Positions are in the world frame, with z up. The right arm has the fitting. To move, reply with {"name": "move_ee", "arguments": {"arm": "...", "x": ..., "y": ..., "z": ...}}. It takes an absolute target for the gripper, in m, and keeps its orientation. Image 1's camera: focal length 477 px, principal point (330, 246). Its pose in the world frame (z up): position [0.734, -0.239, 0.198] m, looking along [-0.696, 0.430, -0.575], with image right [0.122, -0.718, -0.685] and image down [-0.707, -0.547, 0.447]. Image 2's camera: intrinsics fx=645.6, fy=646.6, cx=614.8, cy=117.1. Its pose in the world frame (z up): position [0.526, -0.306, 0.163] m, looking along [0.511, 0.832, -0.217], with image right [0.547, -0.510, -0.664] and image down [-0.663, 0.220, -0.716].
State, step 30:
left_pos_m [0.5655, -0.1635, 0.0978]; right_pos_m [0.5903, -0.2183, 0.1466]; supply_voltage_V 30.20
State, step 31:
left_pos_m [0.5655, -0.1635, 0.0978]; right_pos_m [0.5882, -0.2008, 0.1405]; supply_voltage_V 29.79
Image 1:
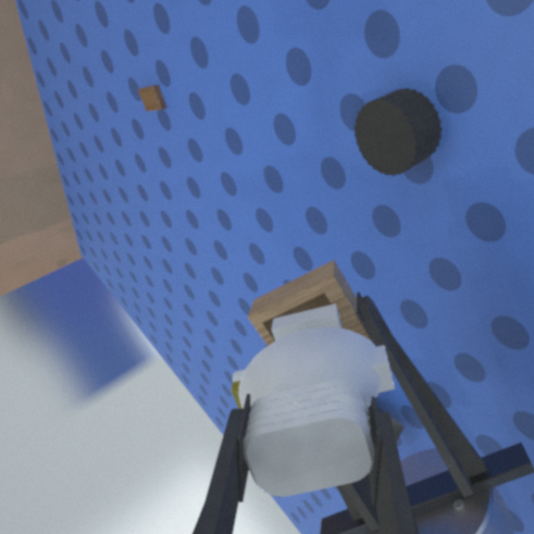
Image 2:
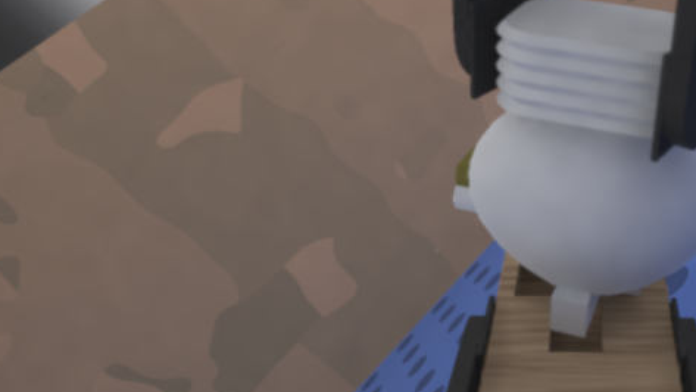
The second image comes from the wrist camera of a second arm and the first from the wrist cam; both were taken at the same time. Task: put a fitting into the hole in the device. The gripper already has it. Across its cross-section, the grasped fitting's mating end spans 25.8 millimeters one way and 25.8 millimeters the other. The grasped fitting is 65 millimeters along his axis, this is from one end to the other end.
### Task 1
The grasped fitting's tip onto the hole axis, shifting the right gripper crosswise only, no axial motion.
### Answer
{"name": "move_ee", "arguments": {"arm": "right", "x": 0.5874, "y": -0.2002, "z": 0.1414}}
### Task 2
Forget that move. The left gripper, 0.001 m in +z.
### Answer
{"name": "move_ee", "arguments": {"arm": "left", "x": 0.5655, "y": -0.1635, "z": 0.0988}}
